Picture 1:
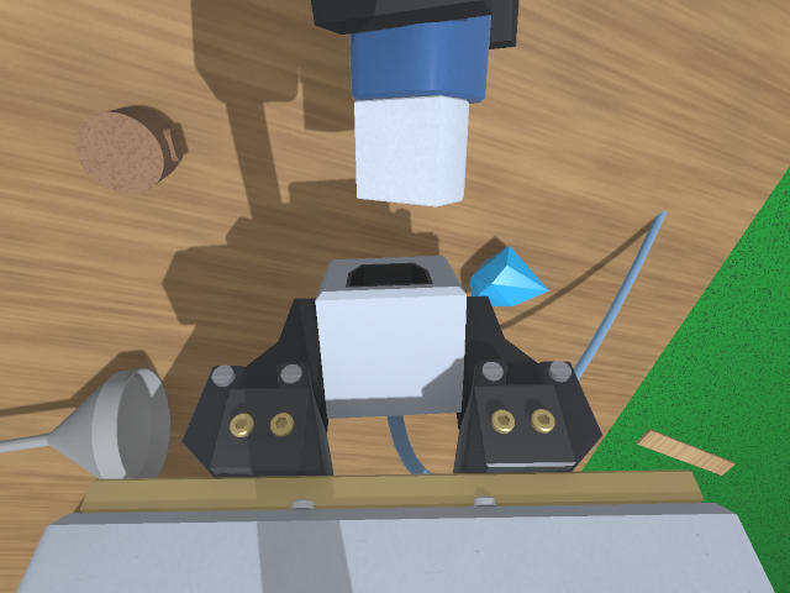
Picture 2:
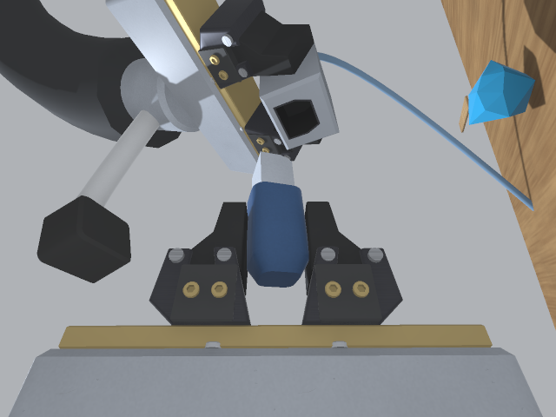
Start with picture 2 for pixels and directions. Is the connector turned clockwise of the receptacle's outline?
Yes.
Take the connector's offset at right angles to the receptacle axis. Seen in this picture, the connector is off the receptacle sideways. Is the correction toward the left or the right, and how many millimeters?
Toward the right, 13.4 mm
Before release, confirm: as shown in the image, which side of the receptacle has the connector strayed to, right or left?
Left
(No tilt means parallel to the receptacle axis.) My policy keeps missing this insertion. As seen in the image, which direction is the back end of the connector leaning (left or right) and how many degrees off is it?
Right, 2 degrees
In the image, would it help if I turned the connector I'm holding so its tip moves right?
Yes
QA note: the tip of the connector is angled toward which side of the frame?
Left
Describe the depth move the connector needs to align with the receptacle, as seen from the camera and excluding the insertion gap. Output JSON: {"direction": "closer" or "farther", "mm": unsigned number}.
{"direction": "closer", "mm": 10.6}
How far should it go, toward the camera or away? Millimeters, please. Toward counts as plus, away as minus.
+10.6 mm
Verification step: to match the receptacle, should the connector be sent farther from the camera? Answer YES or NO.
NO
